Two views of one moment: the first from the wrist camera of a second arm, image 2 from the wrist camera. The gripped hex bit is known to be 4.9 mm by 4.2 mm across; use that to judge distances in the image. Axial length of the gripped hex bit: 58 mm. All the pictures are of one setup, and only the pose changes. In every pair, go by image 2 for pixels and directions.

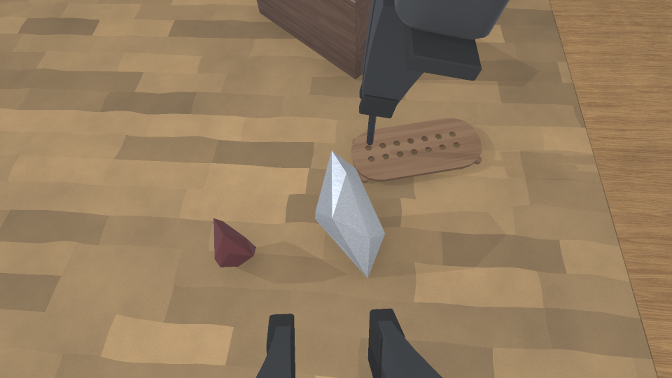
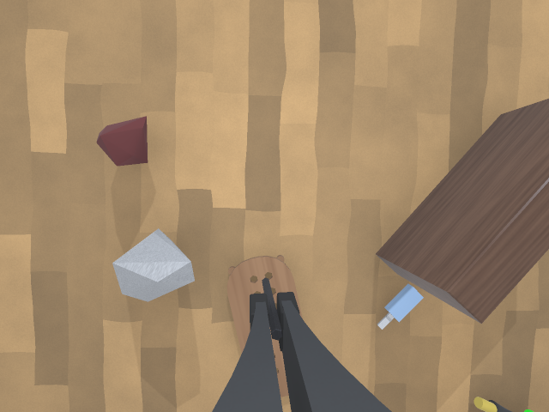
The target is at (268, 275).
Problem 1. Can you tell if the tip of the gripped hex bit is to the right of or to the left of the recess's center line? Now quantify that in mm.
2.1 mm left
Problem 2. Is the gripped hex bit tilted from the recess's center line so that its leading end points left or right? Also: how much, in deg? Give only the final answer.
3° left
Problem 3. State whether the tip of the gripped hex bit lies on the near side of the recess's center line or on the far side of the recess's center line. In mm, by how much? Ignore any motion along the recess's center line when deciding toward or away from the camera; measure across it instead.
0.4 mm to the far side
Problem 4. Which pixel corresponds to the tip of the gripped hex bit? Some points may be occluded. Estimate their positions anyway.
(265, 281)
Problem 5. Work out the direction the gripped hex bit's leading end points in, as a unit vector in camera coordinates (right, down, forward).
[-0.11, -0.08, 0.99]
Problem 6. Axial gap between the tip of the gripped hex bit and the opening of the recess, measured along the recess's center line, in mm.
9.0 mm

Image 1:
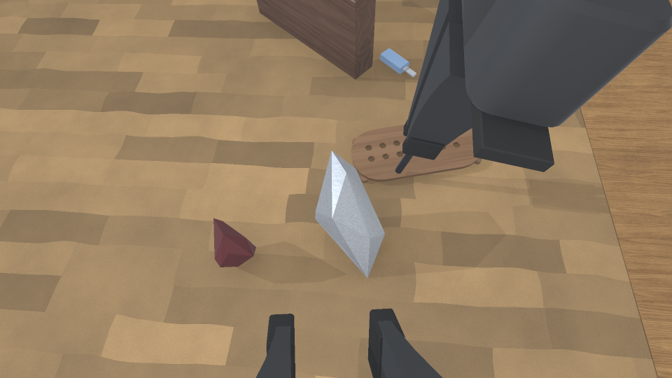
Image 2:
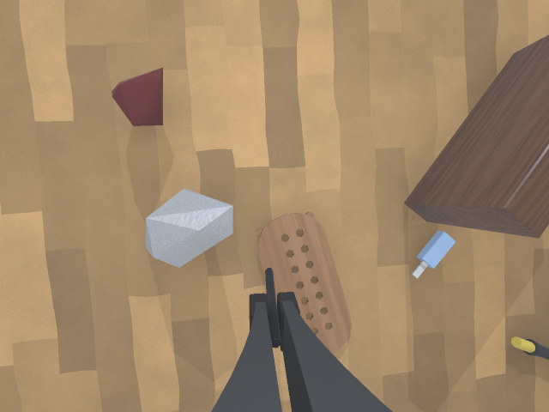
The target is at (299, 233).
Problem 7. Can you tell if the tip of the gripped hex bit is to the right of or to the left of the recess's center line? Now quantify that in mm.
18.8 mm left
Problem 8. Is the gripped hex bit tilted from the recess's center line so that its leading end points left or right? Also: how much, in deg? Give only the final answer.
2° right
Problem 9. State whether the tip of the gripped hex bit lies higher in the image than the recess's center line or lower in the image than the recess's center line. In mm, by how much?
21.6 mm lower
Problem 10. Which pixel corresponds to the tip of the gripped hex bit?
(269, 270)
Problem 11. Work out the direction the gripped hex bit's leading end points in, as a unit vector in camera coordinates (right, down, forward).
[-0.06, -0.26, 0.96]
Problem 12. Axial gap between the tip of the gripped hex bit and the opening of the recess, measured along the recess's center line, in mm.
3.4 mm

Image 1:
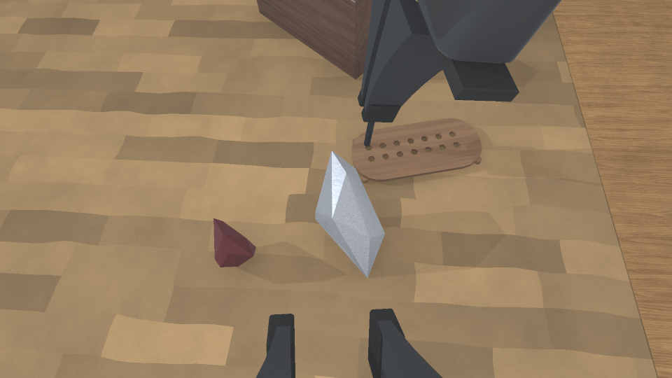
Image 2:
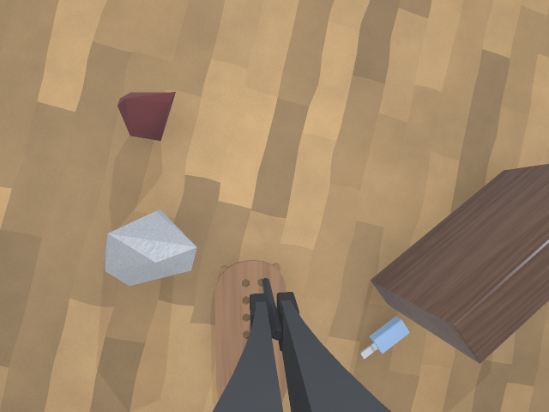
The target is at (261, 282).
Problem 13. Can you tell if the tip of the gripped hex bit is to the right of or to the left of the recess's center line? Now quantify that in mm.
2.4 mm right
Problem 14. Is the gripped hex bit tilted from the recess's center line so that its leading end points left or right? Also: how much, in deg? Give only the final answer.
3° right
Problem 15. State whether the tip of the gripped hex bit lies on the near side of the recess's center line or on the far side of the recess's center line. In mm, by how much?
0.2 mm to the near side
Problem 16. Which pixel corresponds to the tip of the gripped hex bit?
(265, 281)
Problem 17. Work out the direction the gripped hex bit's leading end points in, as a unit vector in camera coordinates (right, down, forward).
[-0.11, -0.08, 0.99]
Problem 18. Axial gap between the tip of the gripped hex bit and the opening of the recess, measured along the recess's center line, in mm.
1.6 mm

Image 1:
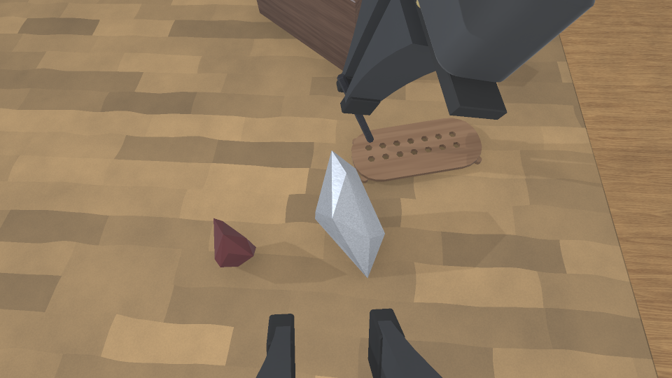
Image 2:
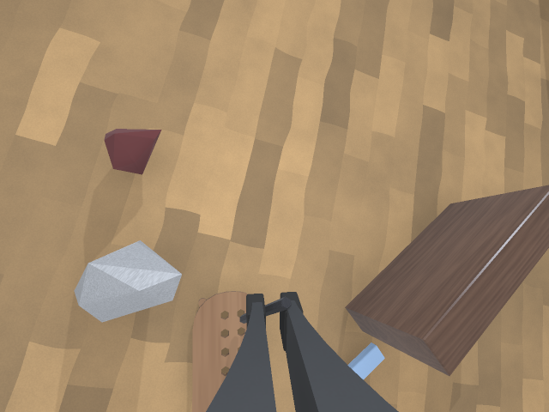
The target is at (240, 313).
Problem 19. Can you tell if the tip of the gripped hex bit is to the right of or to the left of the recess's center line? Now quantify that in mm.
0.3 mm right
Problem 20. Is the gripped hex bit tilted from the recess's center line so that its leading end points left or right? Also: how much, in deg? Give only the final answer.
10° left
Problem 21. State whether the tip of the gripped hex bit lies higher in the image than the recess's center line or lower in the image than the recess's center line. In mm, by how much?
1.3 mm lower
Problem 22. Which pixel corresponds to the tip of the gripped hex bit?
(243, 319)
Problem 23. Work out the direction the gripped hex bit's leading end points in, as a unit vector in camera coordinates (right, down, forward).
[-0.39, 0.45, 0.80]
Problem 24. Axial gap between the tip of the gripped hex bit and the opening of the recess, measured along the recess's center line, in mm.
8.1 mm

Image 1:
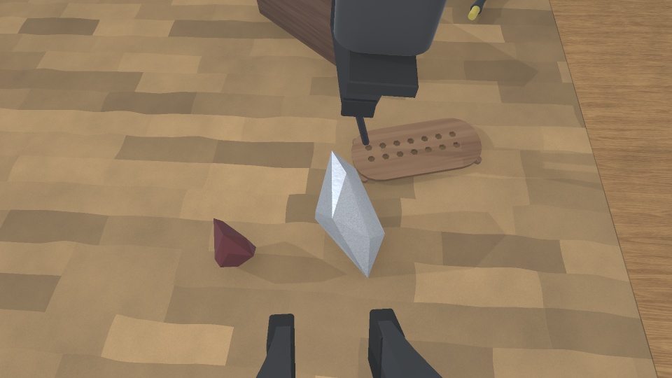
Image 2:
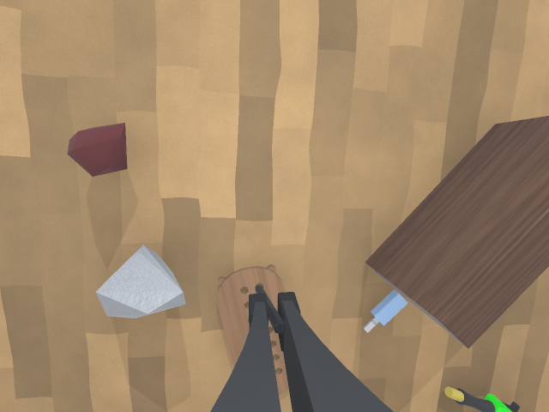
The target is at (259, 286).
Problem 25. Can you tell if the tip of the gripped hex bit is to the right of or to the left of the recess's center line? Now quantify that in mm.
0.7 mm left
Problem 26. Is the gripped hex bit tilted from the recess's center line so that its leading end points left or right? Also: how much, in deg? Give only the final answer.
6° left
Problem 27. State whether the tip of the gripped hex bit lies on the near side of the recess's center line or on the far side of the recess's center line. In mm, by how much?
2.1 mm to the near side
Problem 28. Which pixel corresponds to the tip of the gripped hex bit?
(258, 288)
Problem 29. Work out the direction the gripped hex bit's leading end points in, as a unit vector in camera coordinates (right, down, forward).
[-0.20, 0.03, 0.98]
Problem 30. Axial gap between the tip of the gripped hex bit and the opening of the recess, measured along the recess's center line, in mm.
7.1 mm

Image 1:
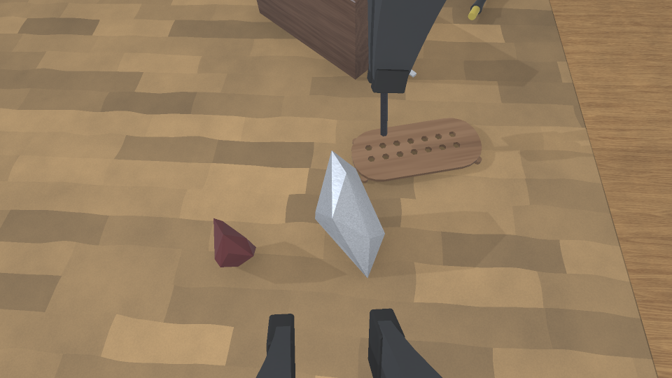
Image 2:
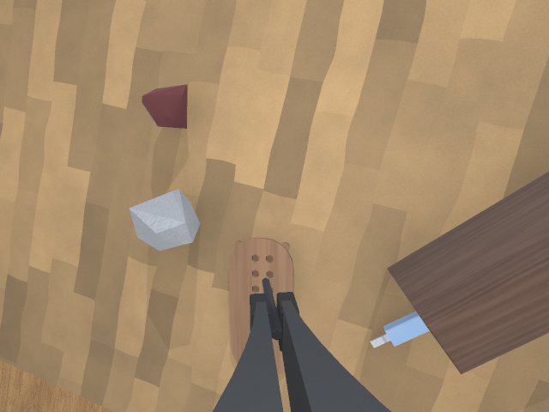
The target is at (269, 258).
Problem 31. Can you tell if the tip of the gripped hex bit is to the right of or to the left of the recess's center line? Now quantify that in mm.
0.4 mm right
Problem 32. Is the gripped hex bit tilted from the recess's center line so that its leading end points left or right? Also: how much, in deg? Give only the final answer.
18° left
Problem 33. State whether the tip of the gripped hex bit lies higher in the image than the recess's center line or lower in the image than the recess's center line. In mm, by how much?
10.2 mm lower
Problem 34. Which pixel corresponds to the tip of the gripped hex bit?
(265, 281)
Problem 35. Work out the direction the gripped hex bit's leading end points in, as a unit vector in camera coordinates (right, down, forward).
[-0.11, -0.08, 0.99]
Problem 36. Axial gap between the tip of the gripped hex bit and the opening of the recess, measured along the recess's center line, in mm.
12.3 mm
